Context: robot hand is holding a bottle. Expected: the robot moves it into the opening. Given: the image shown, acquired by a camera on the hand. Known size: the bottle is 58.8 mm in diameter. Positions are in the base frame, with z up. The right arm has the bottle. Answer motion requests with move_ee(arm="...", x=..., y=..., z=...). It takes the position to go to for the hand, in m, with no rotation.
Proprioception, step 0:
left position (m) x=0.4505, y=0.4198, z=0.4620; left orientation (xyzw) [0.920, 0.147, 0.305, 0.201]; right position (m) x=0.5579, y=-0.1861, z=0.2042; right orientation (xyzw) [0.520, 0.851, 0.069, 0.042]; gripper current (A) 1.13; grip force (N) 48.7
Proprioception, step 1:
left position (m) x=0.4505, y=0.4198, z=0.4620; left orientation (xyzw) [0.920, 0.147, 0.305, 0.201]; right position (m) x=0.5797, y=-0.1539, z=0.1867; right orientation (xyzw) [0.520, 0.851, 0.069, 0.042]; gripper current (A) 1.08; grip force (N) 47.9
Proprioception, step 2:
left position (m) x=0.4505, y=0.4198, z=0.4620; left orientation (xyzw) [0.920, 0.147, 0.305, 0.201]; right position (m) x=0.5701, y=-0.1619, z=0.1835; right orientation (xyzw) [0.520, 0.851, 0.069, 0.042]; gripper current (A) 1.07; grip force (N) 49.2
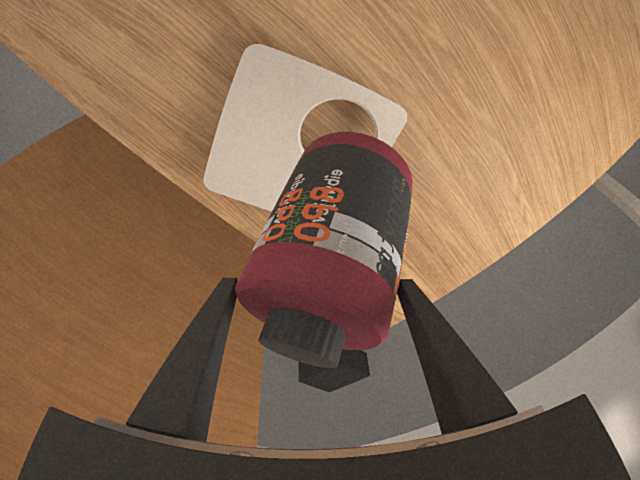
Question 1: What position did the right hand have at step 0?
x=0.5579, y=-0.1861, z=0.2042
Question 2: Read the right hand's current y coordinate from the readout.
-0.1619 m
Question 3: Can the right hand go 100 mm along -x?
move_ee(arm="right", x=0.4701, y=-0.1619, z=0.1835)
